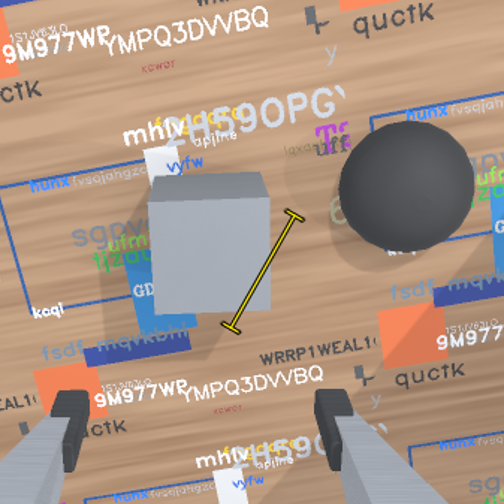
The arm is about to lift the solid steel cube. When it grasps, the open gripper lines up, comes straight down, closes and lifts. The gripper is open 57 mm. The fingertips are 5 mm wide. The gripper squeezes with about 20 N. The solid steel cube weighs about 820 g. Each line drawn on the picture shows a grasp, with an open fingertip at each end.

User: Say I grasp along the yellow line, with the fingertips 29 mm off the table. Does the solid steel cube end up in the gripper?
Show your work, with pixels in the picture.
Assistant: Open fingertips: (230, 327) and (294, 215)
Way in: clear.
The fingers overlap it by 18 mm from their tips.
They meet a corner or a slope.
That's too steep for friction to hold.
Answer: No.
